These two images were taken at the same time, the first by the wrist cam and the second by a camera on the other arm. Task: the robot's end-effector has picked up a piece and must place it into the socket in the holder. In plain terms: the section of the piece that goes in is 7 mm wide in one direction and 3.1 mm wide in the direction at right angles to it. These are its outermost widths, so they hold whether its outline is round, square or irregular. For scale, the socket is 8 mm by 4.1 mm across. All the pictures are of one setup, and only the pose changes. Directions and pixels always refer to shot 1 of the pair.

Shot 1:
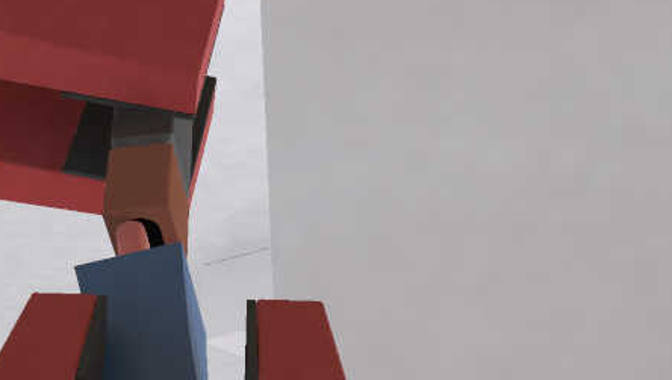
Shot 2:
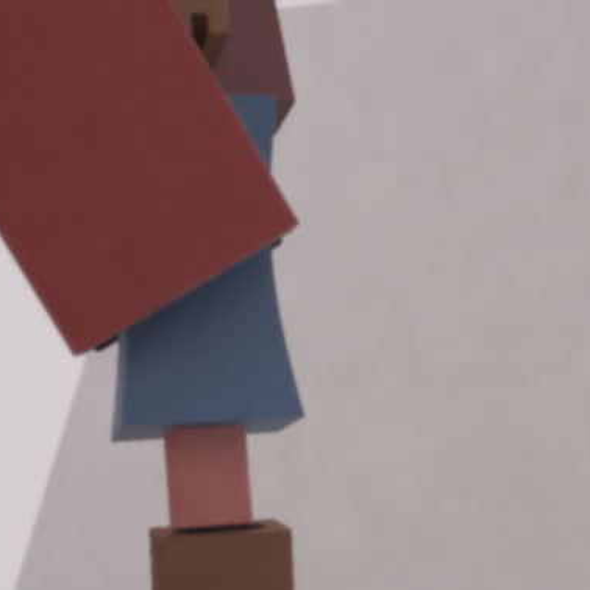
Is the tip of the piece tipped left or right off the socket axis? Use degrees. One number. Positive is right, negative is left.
-10
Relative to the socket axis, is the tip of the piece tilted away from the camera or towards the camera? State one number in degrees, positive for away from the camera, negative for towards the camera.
+3
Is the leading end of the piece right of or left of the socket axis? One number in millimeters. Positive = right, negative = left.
-1.2
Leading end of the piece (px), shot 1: (133,242)
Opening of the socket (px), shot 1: (145,243)
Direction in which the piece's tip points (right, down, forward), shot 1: [-0.15, -0.59, 0.79]

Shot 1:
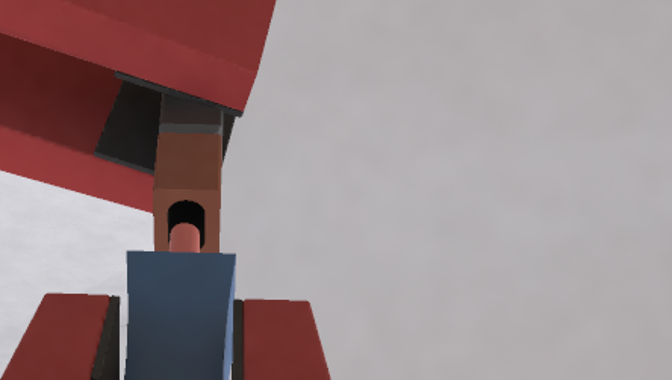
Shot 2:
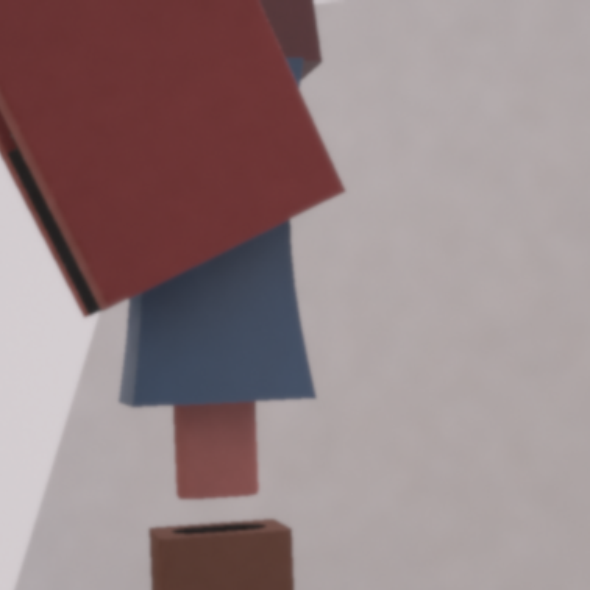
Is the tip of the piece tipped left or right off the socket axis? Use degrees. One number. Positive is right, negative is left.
0
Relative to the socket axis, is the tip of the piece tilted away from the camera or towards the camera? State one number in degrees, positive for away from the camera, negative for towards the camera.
0
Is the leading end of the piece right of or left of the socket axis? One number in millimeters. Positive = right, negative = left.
0.0
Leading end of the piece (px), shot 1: (185,245)
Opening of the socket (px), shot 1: (186,227)
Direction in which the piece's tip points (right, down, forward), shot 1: [0.04, -0.57, 0.82]

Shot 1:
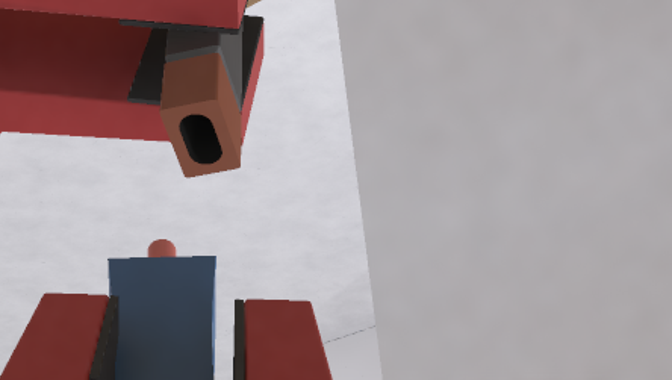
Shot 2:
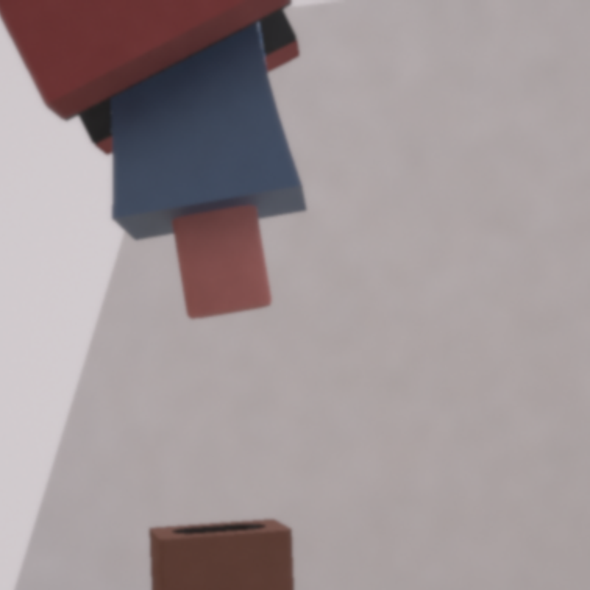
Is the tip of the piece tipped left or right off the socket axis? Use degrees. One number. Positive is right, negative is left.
-4
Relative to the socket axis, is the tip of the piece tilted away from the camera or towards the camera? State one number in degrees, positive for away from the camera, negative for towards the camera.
+8
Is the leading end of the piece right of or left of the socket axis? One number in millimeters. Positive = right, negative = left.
-3.4
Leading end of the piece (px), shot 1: (161,263)
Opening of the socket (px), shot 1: (200,139)
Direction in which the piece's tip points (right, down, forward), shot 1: [-0.04, -0.46, 0.89]

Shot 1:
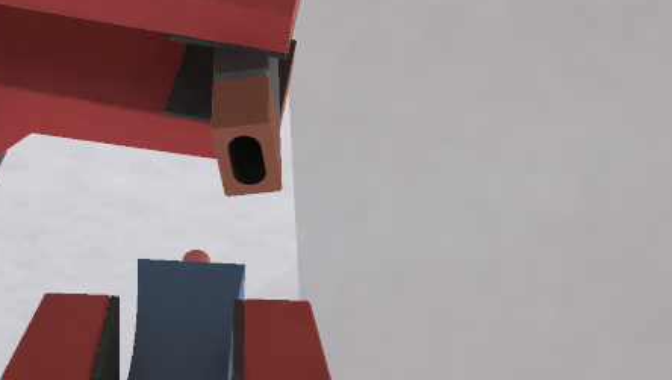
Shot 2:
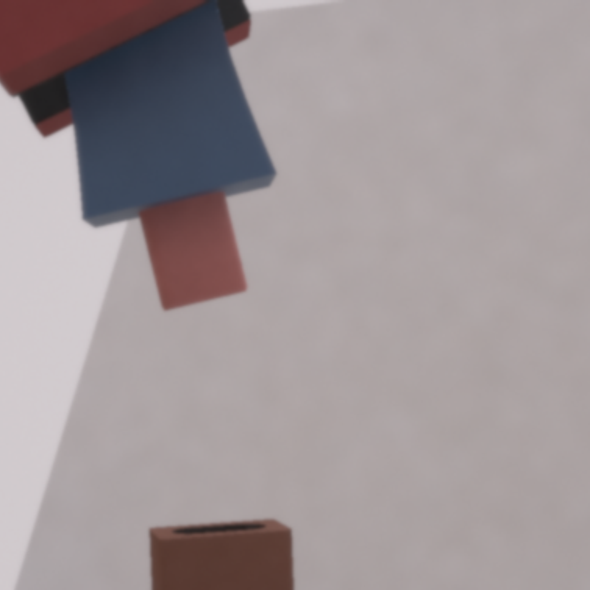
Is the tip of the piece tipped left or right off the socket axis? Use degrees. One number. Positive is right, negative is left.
+2
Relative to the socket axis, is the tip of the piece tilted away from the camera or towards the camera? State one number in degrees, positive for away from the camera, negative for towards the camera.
+12
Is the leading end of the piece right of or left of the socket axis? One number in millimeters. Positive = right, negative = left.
-5.4
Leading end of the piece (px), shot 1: (196,275)
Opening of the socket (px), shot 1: (247,160)
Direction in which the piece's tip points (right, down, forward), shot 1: [0.07, -0.39, 0.92]

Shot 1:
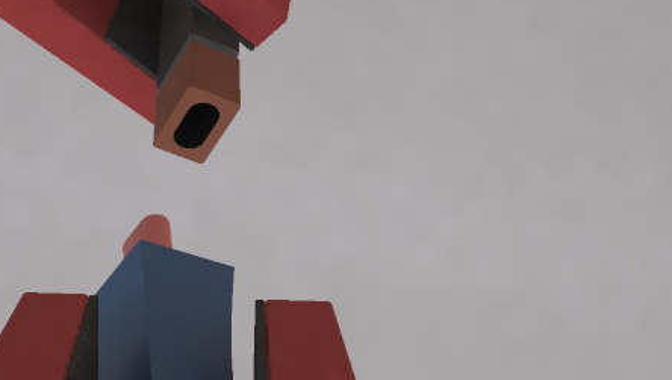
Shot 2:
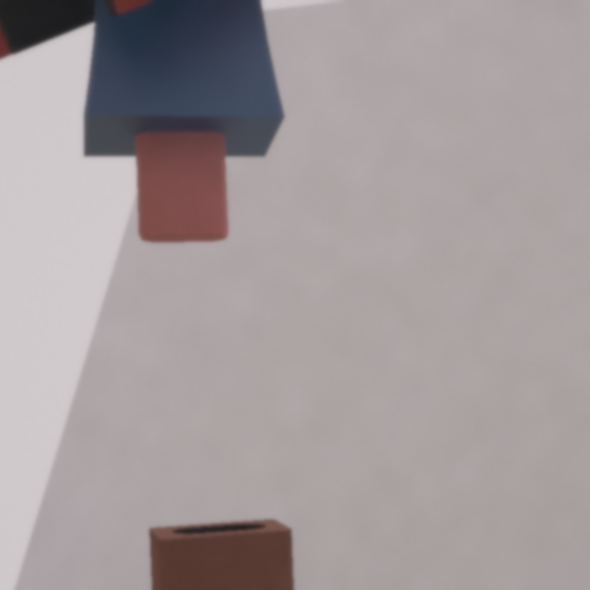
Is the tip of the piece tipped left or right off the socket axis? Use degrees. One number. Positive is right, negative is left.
-6
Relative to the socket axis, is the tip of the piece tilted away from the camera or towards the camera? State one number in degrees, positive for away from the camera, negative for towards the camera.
-4
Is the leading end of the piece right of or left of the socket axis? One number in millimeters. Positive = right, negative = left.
-5.2
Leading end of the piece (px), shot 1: (146,233)
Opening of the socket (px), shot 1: (196,126)
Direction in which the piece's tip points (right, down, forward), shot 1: [-0.09, -0.64, 0.76]
